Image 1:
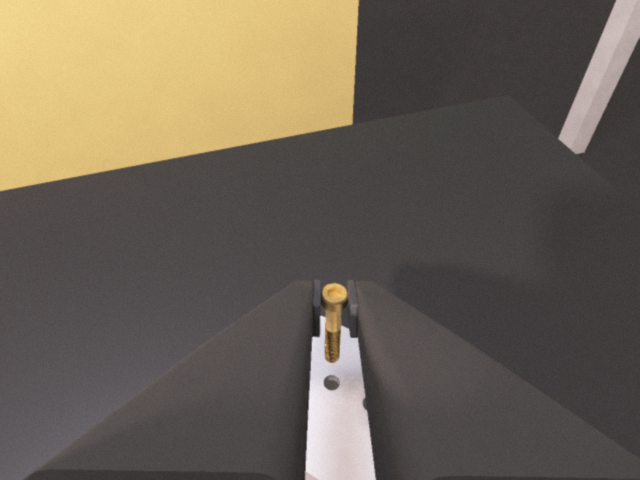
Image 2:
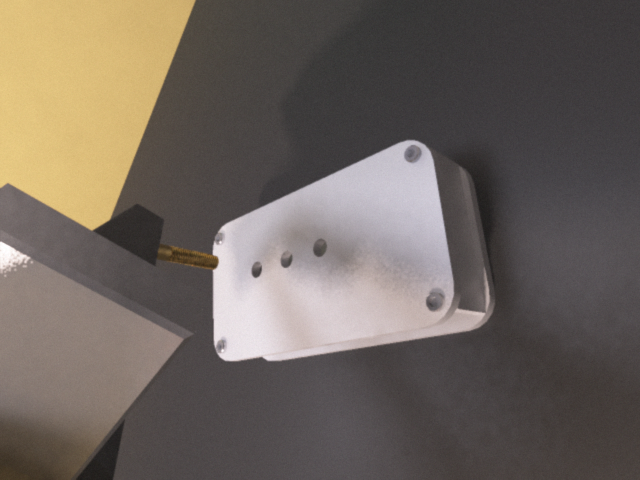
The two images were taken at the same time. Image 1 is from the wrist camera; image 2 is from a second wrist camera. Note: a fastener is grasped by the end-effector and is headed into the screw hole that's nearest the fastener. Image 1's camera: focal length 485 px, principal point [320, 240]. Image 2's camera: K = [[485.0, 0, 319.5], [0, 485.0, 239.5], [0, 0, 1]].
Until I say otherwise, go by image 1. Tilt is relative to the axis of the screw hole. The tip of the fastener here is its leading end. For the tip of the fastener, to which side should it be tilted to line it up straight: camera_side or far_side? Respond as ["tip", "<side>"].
["tip", "far_side"]
